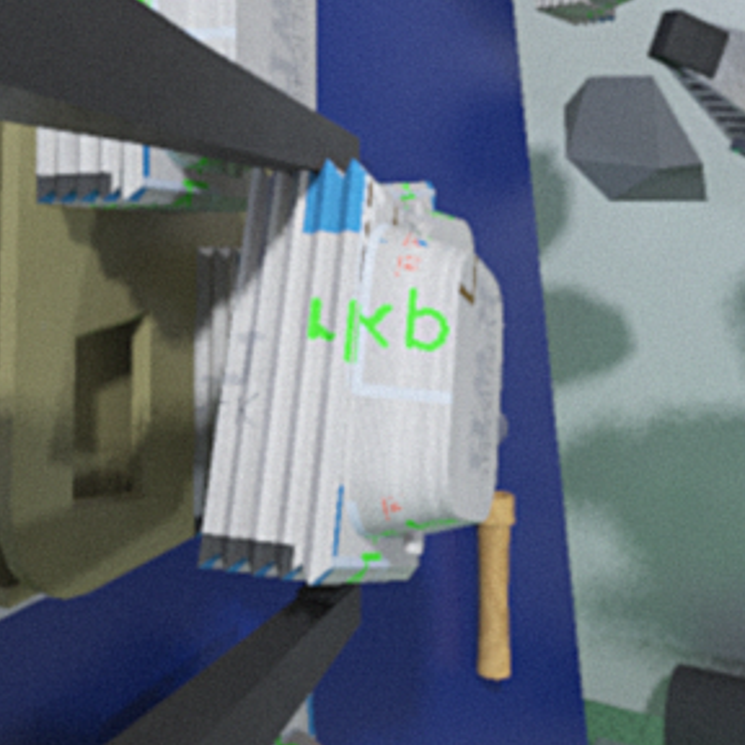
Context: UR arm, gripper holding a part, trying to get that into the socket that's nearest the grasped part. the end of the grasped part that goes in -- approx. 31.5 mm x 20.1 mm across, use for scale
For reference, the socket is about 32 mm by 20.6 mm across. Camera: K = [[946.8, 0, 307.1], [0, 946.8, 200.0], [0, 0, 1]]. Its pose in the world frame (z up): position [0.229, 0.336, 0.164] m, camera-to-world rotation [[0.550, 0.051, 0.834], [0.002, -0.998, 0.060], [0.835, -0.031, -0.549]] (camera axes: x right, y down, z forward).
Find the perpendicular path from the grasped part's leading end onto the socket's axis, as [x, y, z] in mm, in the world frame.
[-1.9, -7.5, 0.3]
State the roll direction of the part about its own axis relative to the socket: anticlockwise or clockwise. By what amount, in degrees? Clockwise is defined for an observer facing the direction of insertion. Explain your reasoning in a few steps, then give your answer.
Across its leading end, its midline runs from (236, 449) to (255, 303)
Matched to the socket, that would run from (245, 448) to (246, 301)
So it's rolled about 16° clockwise
Answer: clockwise, 16°
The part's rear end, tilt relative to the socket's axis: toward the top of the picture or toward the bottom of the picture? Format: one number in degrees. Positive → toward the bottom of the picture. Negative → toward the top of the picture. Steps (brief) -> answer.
Leading end at (246, 374)
30 mm back along its center line: (421, 384)
If it were straight, that would be at (421, 384)
The difference has a component of 0.0 px toward the top of the picture
At about 6.64 px/mm, that's 0.0 / 6.64 = 0.0 mm
Its rear end leans asin(0.0 / 30) = 0° that way
Answer: 0
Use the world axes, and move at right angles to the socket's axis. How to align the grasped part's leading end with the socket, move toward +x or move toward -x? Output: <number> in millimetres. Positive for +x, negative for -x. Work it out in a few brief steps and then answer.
Move toward the bottom of the picture ≈ 7.7 mm, along [-0.16, -0.99, 0.03]
Move further from the camera ≈ -0.7 mm, along [0.97, -0.16, -0.17]
x: 7.7 × -0.16 + -0.7 × 0.97 = -1.9 mm
Answer: -1.9
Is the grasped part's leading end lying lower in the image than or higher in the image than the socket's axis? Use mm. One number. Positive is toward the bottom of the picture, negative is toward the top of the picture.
-7.7
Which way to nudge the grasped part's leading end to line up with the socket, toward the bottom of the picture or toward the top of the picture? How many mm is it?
down, 7.7 mm
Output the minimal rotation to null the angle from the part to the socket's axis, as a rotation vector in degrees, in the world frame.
[0, 0, 0]
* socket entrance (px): (114, 412)
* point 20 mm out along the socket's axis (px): (215, 420)
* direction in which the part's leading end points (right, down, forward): [-0.92, 0.02, 0.39]
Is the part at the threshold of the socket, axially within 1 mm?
no
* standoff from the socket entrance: 24.6 mm
